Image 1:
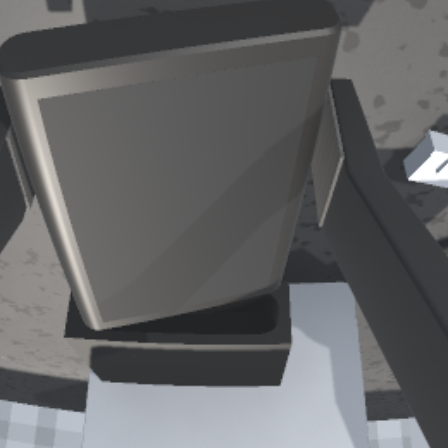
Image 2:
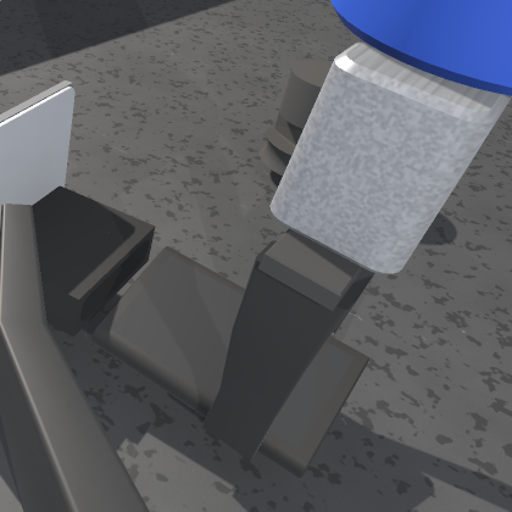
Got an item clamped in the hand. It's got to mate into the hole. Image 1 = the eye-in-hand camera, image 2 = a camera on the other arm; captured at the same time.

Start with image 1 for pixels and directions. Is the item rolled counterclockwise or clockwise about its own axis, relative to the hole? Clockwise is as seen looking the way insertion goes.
counterclockwise
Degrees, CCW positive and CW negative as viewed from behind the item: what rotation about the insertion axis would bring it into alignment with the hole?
-17°
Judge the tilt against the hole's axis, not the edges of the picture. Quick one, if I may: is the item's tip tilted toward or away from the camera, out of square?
Toward
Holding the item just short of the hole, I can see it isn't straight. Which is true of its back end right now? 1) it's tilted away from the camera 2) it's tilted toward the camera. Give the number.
1
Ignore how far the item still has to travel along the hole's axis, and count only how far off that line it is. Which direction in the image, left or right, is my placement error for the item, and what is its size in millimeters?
Right, 2.5 mm
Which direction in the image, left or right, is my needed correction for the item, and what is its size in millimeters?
Left, 2.5 mm
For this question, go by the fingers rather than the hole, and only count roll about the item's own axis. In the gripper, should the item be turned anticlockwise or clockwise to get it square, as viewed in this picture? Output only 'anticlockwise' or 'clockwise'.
clockwise
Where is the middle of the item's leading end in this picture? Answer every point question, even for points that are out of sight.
(182, 296)
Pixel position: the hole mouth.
(177, 312)
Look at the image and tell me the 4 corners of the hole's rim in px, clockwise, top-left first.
(81, 287), (278, 291), (279, 333), (76, 328)
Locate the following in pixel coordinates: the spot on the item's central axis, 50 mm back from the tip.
(178, 188)
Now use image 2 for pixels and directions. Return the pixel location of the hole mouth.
(116, 278)
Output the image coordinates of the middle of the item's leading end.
(130, 292)
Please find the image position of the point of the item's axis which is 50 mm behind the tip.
(237, 356)
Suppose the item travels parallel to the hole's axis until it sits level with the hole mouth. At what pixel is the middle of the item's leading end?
(113, 284)
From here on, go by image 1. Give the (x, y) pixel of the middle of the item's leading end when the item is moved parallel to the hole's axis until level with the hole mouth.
(184, 306)
